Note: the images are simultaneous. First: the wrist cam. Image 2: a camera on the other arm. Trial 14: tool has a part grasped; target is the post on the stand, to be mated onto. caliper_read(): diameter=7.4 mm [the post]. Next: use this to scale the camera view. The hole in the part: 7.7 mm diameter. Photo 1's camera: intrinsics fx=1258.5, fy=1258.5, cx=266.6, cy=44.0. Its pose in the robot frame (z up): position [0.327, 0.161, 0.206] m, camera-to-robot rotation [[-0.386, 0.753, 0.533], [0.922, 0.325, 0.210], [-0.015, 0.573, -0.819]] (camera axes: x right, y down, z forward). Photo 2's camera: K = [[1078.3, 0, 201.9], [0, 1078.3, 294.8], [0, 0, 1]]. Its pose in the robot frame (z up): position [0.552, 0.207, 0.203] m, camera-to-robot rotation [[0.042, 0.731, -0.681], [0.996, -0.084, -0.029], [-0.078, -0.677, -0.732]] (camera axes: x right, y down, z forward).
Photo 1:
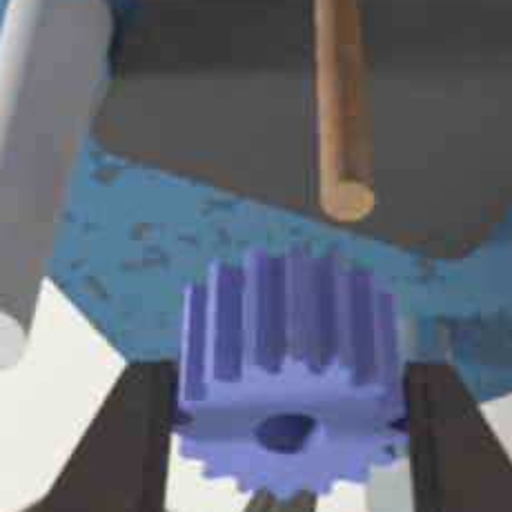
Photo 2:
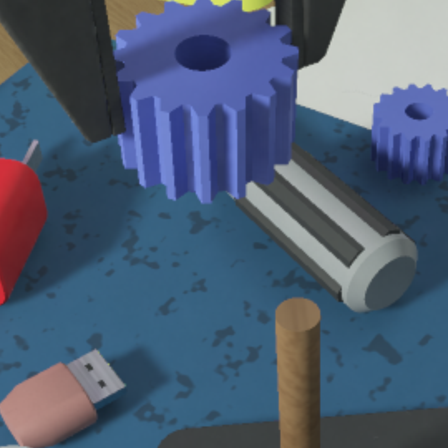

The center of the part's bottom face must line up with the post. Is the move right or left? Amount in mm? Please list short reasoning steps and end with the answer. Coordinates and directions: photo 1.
Leading end at x=288, y=317, post at x=347, y=201
Gap along the axis ≈ 32.1 mm
Pushed straight on, it lands at x=288, y=142
Its miss has a component of 57.9 px left
Scale that way ≈ 7.11 px/mm
Offset = 57.9 / 7.11 = 8.1 mm
=> right, 8.1 mm

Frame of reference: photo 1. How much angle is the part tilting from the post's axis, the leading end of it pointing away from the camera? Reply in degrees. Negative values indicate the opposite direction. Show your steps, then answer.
If it were straight, the part would be seen about 47° from end-on
It's seen about 51° from end-on
Its tail end leans 51 - 47 = 4° away from the camera, so its leading end points towards the camera
=> -4

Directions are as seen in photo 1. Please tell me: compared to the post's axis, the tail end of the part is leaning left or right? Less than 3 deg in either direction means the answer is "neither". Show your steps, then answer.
Leading end at x=288, y=317
10 mm back along its center line: x=289, y=388
If it were straight, that would be at x=287, y=384
The difference has a component of 1.1 px right
At about 9.0 px/mm, that's 1.1 / 9.0 = 0.1 mm
Its tail end leans asin(0.1 / 10) = 1° that way, so its leading end points left
=> neither

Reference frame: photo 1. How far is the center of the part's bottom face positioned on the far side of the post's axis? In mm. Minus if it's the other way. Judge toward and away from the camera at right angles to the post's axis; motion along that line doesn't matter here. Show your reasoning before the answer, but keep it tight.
Photo 1: leading end at x=288, y=317, post at x=347, y=201
Photo 2: leading end at x=206, y=140, post at x=297, y=314
Let g be the gap along the axis, d the offset away from photo 1's camera, and s the offset to the right in photo 1
s ≈ -8.1 mm
In photo 1 it looks 13.1 mm out along the axis: 0.67 g + 0.74 d + 0.02 s = 13.1
In photo 2 it looks 25.5 mm out along the axis: 0.66 g - 0.65 d + 0.38 s = 25.5
Solving: g = 32.2 mm, d = -11.3 mm
=> -11.3
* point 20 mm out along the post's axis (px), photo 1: x=353, y=305
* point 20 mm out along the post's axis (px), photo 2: x=295, y=225
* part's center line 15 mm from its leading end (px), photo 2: x=203, y=57
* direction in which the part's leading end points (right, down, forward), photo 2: [0.03, 0.64, 0.77]
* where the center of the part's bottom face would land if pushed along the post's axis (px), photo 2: x=221, y=291
